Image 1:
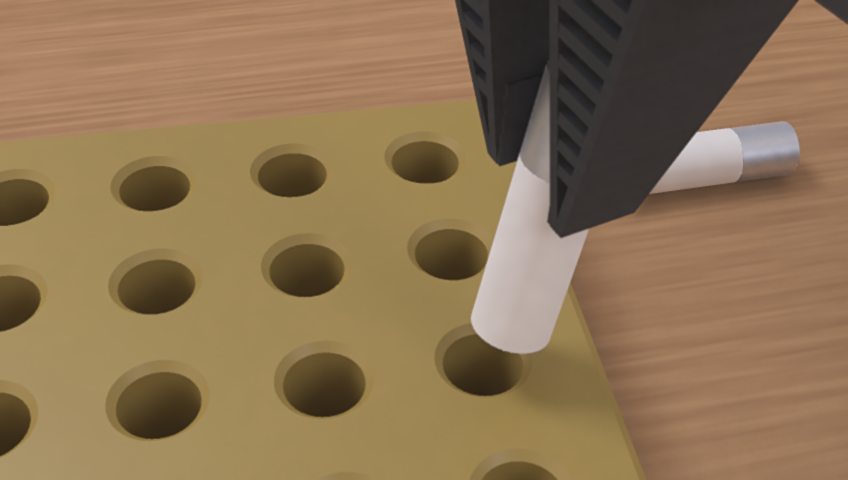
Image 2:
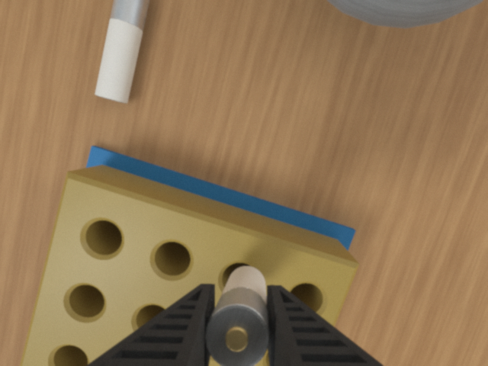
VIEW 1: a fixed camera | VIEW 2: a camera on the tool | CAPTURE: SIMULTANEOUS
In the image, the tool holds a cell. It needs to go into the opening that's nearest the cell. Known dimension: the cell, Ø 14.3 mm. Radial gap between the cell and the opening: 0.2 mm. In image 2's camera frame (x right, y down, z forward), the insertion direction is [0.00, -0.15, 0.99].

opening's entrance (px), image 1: (483, 358)
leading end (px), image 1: (510, 327)
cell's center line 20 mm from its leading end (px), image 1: (540, 235)
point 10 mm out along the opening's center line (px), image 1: (487, 321)
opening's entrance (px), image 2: (239, 281)
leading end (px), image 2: (246, 284)
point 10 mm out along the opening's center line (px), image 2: (239, 293)
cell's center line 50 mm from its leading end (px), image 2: (236, 337)
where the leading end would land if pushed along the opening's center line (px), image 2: (246, 274)
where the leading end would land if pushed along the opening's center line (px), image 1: (505, 363)

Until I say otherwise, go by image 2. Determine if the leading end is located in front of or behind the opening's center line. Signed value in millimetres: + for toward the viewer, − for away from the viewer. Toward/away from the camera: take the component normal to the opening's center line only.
+3.1

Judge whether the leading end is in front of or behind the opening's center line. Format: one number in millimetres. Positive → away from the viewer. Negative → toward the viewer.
-3.1

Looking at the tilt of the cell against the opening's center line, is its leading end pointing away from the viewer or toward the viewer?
away

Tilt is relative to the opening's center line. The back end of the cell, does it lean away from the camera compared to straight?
No

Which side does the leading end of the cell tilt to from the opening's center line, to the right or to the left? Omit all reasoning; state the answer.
right

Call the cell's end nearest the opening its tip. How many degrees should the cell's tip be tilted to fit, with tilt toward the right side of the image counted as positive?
-3°
